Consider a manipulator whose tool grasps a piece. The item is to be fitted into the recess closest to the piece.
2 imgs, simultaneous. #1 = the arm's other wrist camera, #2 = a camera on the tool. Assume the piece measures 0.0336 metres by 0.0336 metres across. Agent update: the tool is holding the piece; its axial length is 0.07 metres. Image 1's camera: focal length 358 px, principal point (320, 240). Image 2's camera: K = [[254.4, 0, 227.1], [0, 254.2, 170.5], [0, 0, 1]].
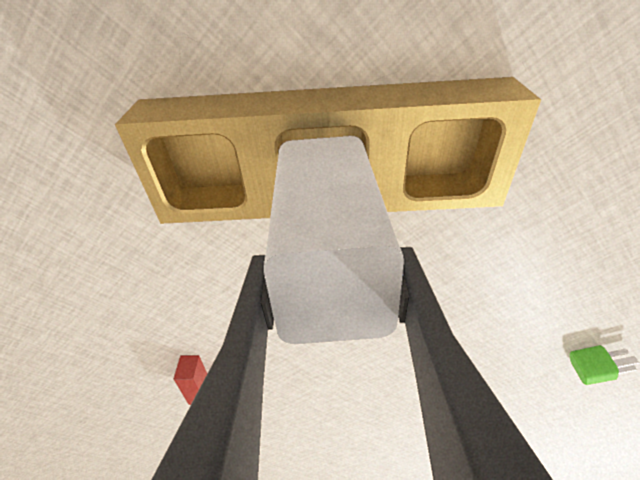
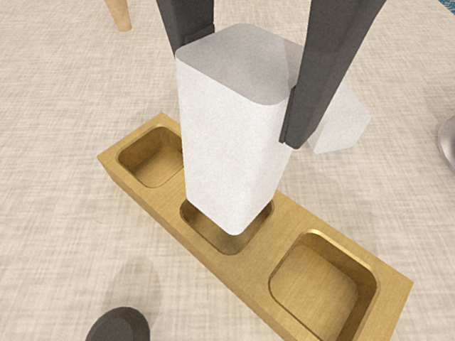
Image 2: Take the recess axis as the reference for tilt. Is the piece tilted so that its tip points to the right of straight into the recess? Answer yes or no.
no

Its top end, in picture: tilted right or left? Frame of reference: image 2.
right

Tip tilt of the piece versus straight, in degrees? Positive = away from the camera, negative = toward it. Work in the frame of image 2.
-3°

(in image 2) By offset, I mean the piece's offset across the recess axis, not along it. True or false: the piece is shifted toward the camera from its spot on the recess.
False

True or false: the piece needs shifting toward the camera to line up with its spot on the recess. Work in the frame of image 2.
True

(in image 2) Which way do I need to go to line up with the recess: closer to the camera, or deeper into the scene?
Closer to the camera.

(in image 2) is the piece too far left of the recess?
no
